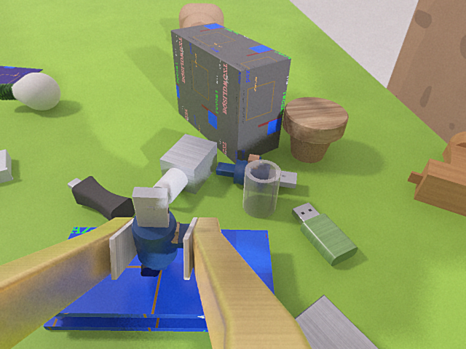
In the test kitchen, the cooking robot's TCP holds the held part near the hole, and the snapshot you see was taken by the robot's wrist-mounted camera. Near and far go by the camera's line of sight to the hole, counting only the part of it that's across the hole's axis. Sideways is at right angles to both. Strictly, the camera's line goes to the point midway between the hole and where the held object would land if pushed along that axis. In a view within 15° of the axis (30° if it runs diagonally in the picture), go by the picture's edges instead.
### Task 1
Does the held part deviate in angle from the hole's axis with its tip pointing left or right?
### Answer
Left
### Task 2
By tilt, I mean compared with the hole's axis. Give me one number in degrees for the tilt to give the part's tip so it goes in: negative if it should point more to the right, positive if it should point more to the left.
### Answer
-2°
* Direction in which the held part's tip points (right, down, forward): [-0.11, 0.67, 0.74]
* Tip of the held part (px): (159, 264)
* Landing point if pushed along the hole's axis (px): (159, 266)
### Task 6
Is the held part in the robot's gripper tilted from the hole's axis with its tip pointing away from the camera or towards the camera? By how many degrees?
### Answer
Away, 8 degrees
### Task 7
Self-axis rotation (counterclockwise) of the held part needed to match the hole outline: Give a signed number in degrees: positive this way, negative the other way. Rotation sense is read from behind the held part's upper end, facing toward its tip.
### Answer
-2
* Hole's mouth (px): (150, 269)
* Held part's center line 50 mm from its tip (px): (150, 195)
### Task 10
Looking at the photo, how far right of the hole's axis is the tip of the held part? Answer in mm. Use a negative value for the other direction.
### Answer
4
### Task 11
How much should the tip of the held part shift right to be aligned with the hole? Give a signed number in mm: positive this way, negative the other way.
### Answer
-4
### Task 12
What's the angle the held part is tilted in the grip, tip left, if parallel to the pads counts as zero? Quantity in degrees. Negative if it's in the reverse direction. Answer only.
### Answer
6
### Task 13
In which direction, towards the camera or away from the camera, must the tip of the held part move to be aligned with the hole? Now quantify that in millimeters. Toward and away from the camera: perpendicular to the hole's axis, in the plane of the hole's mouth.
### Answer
0 mm
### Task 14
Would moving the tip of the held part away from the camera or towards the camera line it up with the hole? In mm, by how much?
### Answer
0 mm
